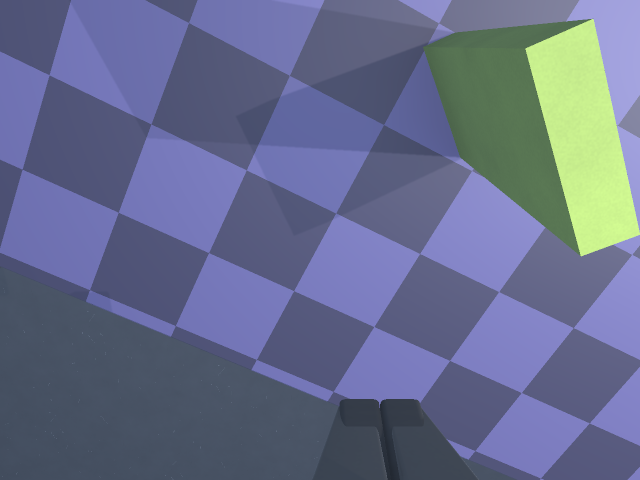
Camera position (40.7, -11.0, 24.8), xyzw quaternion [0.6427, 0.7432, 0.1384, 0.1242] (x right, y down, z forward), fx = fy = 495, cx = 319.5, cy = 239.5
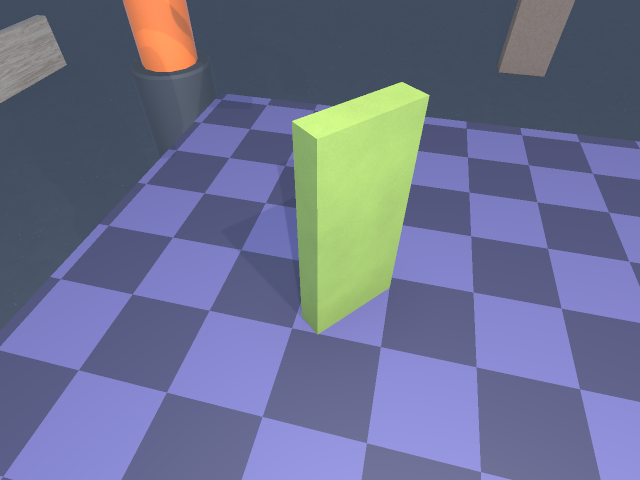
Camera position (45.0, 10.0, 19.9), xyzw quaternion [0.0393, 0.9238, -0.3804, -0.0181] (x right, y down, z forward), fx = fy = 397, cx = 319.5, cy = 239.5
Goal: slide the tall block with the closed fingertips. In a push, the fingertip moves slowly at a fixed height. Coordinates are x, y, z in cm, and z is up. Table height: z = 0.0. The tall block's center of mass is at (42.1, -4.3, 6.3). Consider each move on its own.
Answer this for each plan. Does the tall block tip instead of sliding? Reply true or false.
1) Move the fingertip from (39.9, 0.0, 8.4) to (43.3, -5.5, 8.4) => true
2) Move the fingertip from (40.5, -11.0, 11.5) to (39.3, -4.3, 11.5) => true
